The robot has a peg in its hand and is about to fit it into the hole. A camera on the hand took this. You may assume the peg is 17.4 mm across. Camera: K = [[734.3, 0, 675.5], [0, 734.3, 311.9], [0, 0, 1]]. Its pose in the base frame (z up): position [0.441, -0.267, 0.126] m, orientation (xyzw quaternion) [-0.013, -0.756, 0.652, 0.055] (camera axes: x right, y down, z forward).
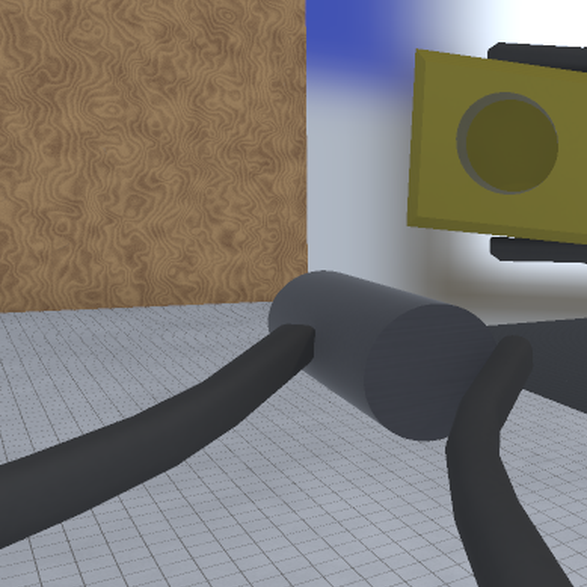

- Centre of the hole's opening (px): (507, 144)
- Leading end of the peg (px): (324, 320)
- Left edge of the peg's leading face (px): (268, 327)
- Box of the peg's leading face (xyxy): [268, 270, 375, 370]
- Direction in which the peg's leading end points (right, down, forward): [-0.65, -0.13, 0.75]

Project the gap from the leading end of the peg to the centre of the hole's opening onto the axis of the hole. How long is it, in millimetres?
Hard to tell when looking along the axis: about 0 to 14 mm. A look from the side would help.
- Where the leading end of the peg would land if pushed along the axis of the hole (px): (334, 313)

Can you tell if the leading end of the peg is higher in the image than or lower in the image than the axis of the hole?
Lower

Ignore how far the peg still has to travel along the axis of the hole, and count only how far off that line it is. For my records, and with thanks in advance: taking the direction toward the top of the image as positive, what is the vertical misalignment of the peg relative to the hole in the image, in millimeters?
-29.9 mm

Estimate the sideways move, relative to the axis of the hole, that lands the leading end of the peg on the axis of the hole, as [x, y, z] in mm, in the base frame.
[-29.5, -0.8, 32.1]

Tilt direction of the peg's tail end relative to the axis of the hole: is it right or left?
Right

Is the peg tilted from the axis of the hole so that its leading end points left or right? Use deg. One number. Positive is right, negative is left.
-32

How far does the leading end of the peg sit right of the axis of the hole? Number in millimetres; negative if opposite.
-31.8

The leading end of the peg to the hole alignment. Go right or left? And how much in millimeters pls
Right, 31.8 mm

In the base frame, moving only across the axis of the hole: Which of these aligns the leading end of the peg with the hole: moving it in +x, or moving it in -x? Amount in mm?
-x, 29.5 mm

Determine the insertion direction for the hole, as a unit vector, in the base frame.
[0.07, -1.00, 0.04]

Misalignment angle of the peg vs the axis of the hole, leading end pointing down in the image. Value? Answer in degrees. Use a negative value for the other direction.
1
